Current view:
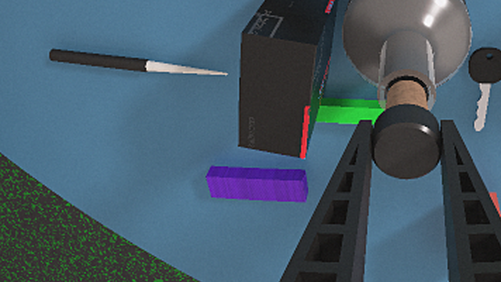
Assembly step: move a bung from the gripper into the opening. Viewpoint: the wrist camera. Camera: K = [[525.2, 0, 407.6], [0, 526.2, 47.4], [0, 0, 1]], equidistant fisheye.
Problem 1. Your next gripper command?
It's lined up and straight, so slide it straight in.
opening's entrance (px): (406, 95)
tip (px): (406, 97)
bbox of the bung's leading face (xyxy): [387, 80, 425, 113]
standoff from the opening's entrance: 1.2 mm
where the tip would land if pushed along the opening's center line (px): (406, 95)
